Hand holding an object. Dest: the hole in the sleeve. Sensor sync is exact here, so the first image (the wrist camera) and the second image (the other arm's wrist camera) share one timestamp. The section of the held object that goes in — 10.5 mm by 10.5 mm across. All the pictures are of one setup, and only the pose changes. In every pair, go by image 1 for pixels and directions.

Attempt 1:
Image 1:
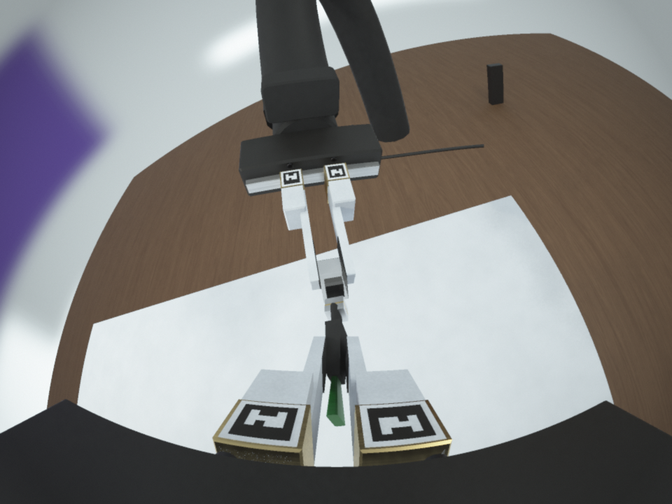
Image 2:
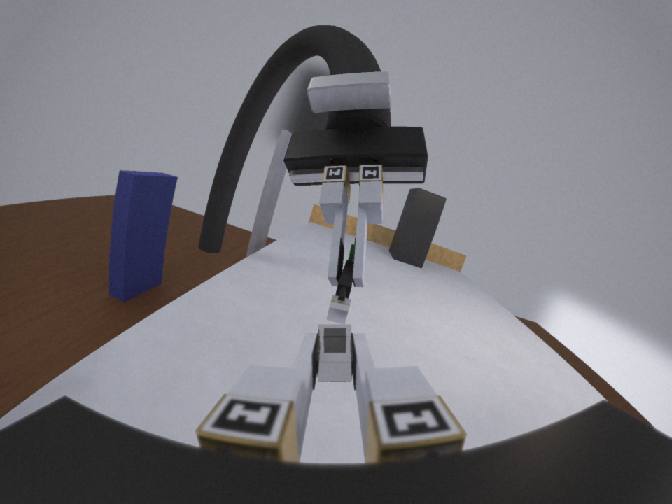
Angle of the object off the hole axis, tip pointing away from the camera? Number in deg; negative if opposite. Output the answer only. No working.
3
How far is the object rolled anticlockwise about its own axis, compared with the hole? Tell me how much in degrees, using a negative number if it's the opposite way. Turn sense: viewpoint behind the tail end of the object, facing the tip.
11
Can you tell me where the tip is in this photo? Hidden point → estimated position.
[336, 303]
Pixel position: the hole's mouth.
[335, 291]

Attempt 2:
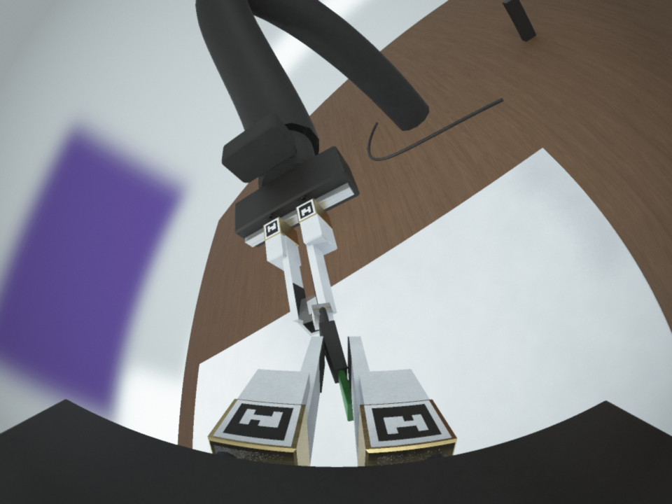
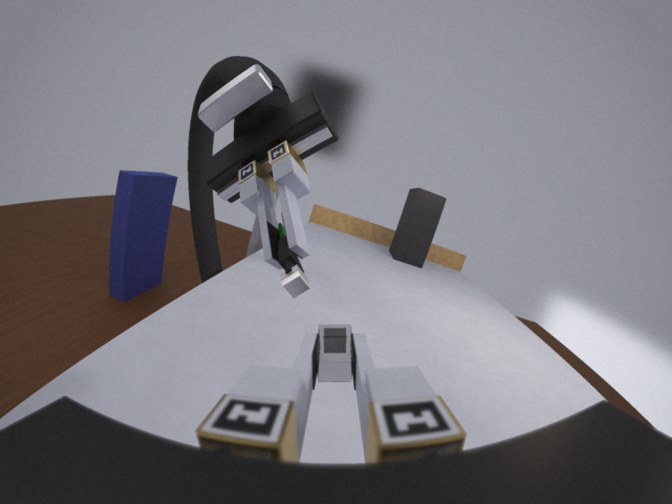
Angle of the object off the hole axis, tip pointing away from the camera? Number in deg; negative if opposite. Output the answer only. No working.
10
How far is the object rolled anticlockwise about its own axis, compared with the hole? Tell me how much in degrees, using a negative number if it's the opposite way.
-28
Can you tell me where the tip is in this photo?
[320, 310]
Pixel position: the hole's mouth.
[313, 326]
